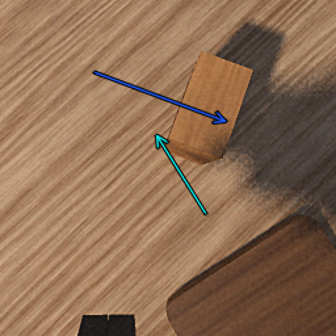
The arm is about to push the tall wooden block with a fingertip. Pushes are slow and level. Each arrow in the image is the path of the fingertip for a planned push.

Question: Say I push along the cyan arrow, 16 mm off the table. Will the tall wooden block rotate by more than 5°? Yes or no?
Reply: Yes
